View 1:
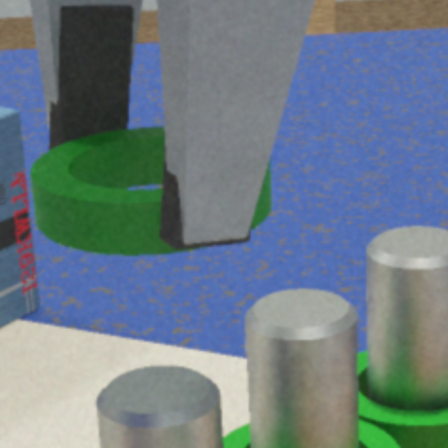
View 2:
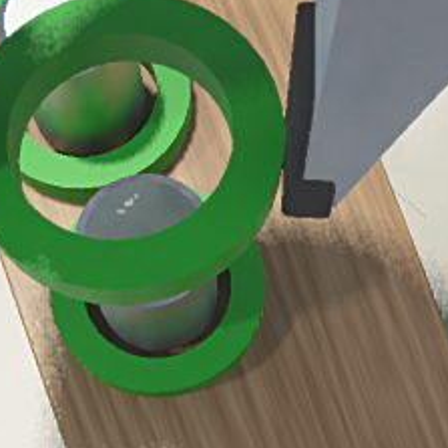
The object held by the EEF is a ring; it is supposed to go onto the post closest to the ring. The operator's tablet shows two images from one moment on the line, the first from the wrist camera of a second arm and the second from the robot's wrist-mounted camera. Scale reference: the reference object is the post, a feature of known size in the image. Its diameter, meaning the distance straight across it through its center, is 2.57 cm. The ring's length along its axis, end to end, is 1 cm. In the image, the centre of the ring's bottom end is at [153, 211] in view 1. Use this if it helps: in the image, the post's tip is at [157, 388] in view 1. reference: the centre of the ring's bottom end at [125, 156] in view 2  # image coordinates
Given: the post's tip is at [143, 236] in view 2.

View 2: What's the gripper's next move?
It's lined up and straight, so push it straight on.
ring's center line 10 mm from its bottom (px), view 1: [150, 163]
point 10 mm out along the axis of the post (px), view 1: [154, 344]
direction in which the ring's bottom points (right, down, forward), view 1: [0.06, 0.92, 0.39]
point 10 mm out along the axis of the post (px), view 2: [139, 221]
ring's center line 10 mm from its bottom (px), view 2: [119, 133]
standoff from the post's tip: 38.3 mm
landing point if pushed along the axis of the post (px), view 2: [143, 225]
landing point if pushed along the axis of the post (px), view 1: [166, 385]
